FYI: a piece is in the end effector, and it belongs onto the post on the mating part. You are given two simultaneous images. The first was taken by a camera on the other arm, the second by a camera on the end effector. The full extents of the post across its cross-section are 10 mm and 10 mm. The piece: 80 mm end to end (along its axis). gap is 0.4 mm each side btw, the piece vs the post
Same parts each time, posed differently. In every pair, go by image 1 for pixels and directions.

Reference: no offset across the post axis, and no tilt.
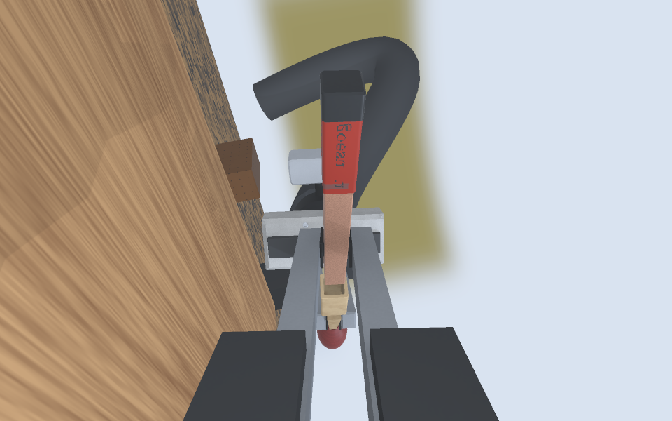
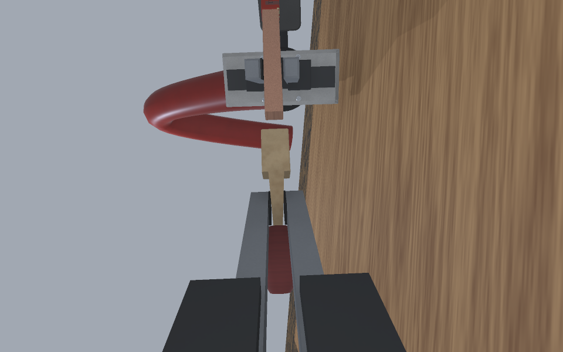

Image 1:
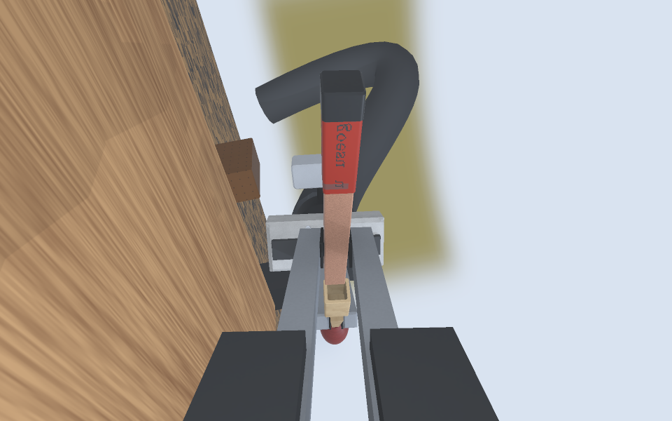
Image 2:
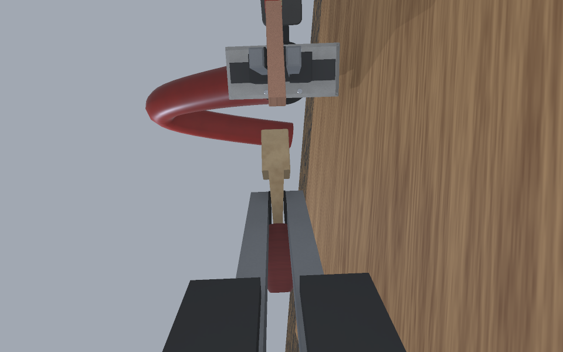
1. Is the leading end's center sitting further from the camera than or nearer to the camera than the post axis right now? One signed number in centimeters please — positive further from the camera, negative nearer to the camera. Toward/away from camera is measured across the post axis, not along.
0.21

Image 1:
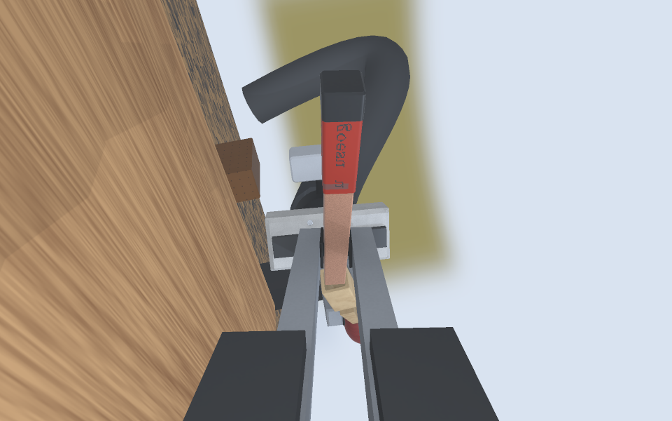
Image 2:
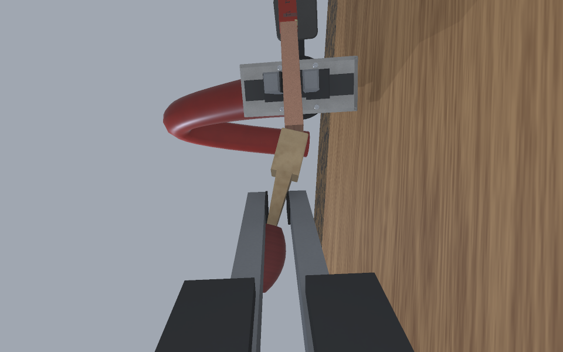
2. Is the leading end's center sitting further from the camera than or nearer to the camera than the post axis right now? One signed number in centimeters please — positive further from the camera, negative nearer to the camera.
0.01
